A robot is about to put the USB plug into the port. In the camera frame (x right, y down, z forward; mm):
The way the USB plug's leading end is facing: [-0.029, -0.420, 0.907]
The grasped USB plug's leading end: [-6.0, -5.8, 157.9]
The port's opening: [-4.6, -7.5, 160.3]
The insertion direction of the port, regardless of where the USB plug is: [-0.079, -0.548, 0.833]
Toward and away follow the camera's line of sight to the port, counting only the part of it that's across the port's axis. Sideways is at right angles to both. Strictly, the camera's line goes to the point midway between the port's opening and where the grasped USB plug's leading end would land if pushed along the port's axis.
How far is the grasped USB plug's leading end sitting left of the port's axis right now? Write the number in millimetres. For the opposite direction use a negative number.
+2
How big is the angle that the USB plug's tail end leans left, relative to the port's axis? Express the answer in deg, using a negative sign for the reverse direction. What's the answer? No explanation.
+2
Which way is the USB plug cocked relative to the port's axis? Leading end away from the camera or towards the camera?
away
